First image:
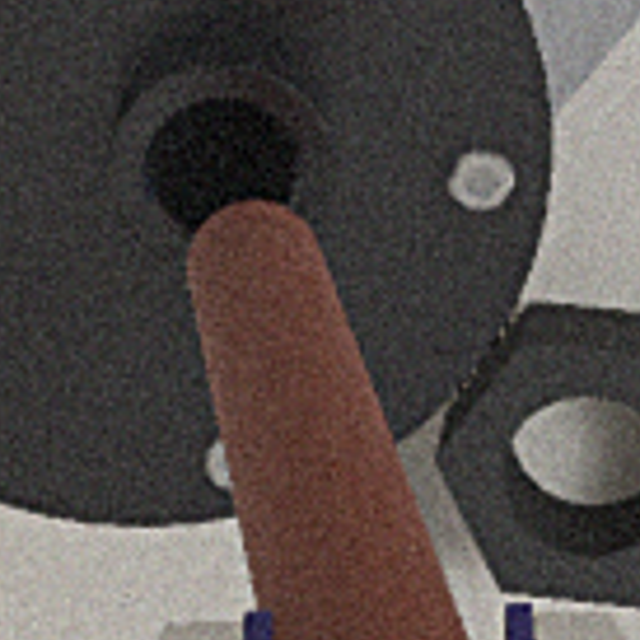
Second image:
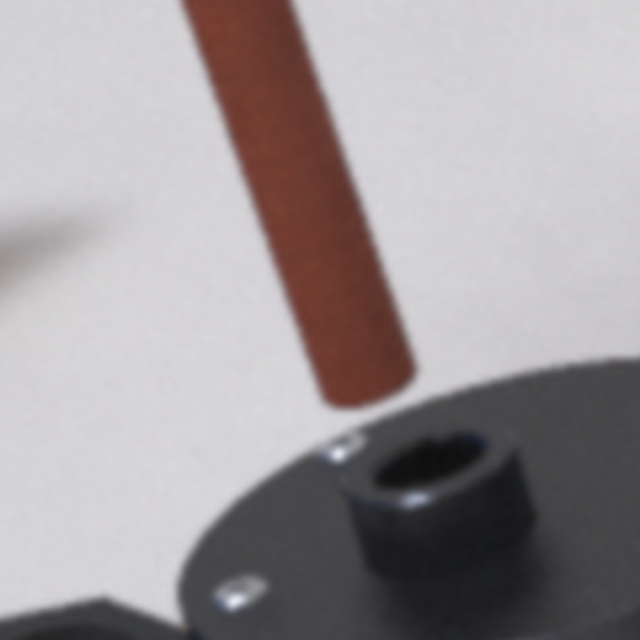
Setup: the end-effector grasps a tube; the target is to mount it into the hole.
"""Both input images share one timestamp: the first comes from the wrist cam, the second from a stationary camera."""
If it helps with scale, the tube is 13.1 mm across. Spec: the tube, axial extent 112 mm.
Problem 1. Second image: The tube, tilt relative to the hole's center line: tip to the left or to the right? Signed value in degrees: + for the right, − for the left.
2
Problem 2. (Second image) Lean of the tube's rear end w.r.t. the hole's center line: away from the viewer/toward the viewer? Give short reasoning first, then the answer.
Tip at [369, 381]
50 mm back along its center line: [250, 41]
If it were straight, that would be at [261, 16]
The difference has a component of 17.0 px toward the viewer
At about 2.41 px/mm, that's 17.0 / 2.41 = 7.1 mm
Its rear end leans asin(7.1 / 50) = 8° that way, so its tip points away from the viewer
Answer: Toward
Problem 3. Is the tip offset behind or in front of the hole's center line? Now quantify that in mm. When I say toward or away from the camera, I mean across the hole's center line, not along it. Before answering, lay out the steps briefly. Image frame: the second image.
The second image: tip at [369, 381], hole at [427, 460]
The first image: tip at [254, 266], hole at [223, 173]
Let g be the gap along the axis, d the offset away from the second image's camera, and s the offset to the right in the second image
s ≈ -4.2 mm
In the second image it looks 11.6 mm out along the axis: 0.93 g + 0.38 d = 11.6
In the first image it looks 9.0 mm out along the axis: 0.37 g + 0.9 d - 0.21 s = 9.0
Solving: g = 10.6 mm, d = 4.7 mm
Answer: 4.7 mm behind
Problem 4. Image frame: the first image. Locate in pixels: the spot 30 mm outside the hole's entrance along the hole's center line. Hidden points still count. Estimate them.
[222, 297]
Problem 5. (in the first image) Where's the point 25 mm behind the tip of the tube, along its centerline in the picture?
[277, 347]
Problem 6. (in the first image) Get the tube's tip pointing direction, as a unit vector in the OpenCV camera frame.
[-0.11, -0.27, 0.96]
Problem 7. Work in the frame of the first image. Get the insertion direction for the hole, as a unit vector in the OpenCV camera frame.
[-0.03, -0.40, 0.92]
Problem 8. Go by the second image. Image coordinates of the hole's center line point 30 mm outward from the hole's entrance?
[364, 244]
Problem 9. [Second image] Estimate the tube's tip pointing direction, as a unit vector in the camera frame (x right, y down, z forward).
[0.29, 0.83, 0.47]
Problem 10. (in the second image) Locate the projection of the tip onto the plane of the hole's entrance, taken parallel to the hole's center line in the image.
[391, 456]
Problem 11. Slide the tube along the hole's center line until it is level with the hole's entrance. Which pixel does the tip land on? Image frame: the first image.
[253, 223]
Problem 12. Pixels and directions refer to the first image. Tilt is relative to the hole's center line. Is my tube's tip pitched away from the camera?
Yes.
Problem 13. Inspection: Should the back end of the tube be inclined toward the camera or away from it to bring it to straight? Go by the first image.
The back end should be inclined 7° away from the camera.
